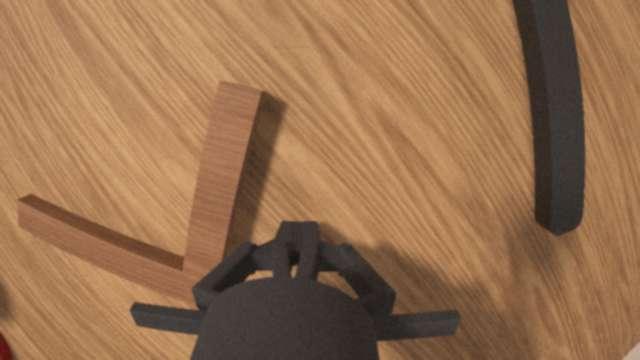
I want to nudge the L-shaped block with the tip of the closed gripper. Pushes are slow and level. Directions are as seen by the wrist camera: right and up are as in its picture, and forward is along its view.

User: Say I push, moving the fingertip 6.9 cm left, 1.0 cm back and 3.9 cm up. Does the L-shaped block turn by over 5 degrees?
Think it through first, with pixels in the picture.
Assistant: The push goes from [299, 228] to [170, 154].
In the picture, it goes mostly left.
The center of mass is at [143, 227].
The push's line passes above the center of mass.
Pushing left, above the center of mass, turns it counterclockwise.
Answer: Yes
